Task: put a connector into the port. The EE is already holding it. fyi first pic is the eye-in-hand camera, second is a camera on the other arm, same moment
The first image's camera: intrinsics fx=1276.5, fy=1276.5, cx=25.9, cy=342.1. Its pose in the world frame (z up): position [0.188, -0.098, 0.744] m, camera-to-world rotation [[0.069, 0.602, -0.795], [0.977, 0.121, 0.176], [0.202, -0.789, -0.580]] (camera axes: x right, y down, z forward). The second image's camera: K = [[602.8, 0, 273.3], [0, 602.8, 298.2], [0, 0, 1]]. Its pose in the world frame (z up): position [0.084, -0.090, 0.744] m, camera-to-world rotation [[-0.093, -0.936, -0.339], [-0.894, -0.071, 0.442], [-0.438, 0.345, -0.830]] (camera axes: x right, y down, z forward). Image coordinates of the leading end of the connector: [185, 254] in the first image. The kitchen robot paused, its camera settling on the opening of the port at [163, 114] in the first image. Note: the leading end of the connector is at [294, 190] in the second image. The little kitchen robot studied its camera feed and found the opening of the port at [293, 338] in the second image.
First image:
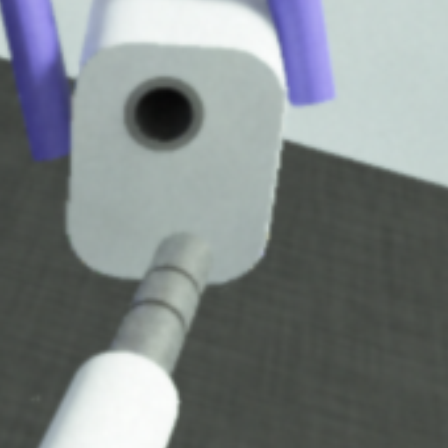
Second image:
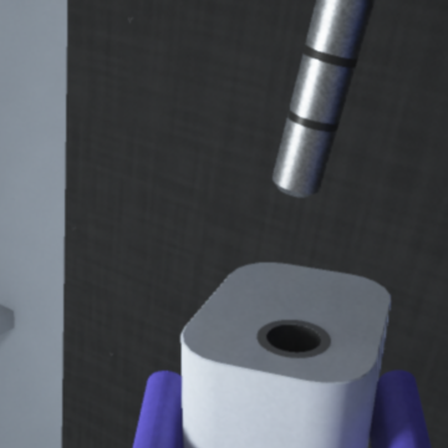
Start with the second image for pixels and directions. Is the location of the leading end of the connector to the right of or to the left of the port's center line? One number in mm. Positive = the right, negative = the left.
-1

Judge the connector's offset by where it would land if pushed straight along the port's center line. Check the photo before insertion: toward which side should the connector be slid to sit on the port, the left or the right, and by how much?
The right, 1 mm
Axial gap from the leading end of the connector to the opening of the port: 16 mm
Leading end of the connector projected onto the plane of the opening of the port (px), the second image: [286, 300]
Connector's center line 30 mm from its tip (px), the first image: [124, 398]
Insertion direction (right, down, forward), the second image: [-0.05, 0.89, 0.45]
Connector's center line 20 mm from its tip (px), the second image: [338, 28]
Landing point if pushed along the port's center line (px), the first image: [185, 191]
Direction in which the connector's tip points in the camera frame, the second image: [-0.23, 0.84, 0.50]

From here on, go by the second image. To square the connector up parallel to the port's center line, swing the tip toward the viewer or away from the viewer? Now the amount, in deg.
Toward, 3°

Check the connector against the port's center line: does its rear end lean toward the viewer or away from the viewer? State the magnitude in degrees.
Toward, 3°

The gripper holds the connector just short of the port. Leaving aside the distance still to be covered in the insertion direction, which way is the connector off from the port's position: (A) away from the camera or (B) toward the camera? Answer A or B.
A

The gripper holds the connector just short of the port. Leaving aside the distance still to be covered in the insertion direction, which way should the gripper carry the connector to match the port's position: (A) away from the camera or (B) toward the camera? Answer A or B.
B
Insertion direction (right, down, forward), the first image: [0.10, -0.53, 0.84]
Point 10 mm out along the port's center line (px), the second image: [299, 266]

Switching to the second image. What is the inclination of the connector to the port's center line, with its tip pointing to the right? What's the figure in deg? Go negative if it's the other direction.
-11
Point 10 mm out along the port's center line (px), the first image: [162, 148]

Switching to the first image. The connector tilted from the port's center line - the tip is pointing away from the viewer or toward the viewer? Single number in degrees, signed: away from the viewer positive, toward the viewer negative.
1
